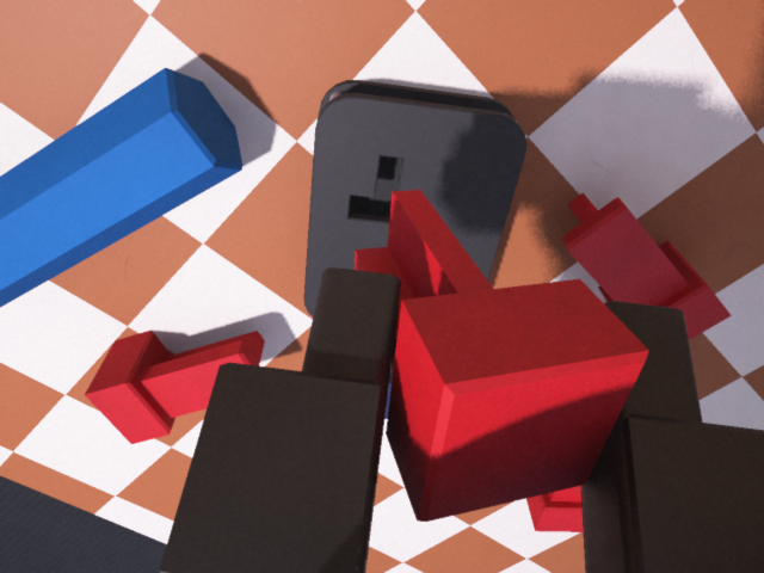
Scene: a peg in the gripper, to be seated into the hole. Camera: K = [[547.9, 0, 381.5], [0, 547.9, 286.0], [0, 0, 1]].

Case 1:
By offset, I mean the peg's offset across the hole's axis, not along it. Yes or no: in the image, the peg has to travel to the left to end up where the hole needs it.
Yes
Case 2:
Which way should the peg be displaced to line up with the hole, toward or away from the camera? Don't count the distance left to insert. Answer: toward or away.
away
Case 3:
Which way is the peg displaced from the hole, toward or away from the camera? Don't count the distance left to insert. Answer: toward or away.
toward
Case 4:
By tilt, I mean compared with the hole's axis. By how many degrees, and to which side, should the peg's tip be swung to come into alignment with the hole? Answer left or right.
14 degrees, right
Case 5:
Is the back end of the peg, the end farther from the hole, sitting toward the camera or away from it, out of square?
Away from it
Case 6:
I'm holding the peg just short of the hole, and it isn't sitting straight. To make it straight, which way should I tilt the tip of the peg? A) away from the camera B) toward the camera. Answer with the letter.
A
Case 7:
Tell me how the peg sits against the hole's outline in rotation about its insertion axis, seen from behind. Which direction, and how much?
Counterclockwise, 4 degrees
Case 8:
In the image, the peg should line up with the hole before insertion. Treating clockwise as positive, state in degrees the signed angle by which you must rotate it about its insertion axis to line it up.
+4°
